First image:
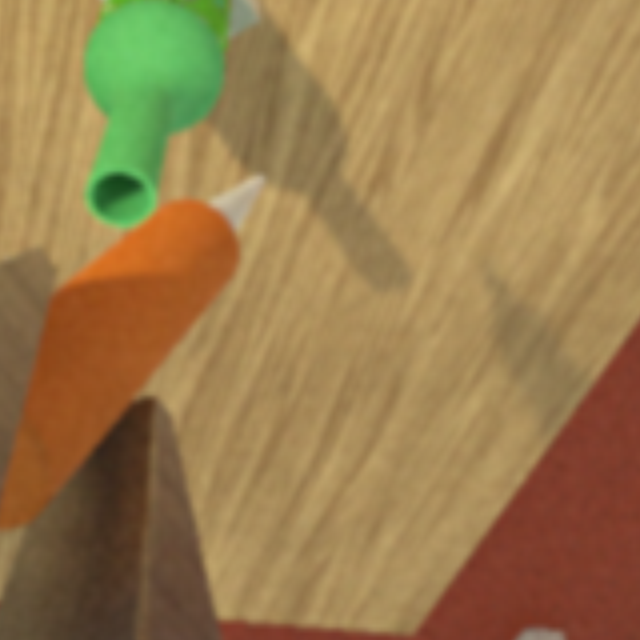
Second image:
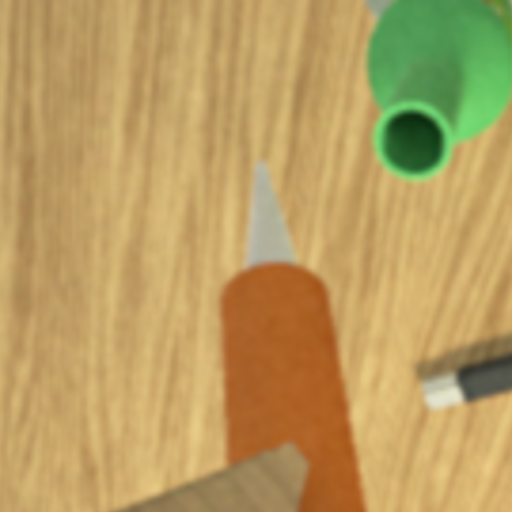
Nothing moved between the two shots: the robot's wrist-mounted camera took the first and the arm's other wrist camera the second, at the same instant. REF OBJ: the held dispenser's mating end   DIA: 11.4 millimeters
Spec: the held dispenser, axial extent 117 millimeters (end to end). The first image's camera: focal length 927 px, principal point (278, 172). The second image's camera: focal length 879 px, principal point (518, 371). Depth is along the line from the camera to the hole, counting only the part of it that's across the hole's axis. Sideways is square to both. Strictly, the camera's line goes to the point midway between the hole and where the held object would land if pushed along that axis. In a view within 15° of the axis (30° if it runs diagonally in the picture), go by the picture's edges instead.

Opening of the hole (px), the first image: (120, 197)
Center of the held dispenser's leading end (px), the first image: (260, 179)
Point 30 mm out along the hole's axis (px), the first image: (100, 275)
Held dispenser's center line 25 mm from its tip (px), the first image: (226, 213)
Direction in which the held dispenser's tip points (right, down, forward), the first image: [0.26, -0.26, 0.93]
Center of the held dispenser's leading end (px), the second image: (261, 166)
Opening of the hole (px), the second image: (413, 142)
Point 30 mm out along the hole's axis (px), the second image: (395, 190)
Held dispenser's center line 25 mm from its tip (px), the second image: (268, 235)
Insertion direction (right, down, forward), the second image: [0.01, -0.51, 0.86]
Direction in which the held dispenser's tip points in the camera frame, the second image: [-0.26, -0.69, 0.68]
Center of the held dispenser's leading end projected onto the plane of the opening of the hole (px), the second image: (261, 165)
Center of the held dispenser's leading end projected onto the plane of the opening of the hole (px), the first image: (260, 178)
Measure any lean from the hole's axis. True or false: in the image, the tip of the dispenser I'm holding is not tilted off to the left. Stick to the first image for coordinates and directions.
True
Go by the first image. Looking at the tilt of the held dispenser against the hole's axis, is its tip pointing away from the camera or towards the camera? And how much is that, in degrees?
12° away
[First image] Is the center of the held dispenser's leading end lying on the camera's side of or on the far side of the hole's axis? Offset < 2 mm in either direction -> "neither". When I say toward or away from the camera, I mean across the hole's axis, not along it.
Camera's side
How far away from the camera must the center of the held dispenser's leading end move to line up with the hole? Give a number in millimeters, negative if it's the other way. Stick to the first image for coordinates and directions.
10.5
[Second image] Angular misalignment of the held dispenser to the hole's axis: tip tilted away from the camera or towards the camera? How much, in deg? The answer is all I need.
3° towards
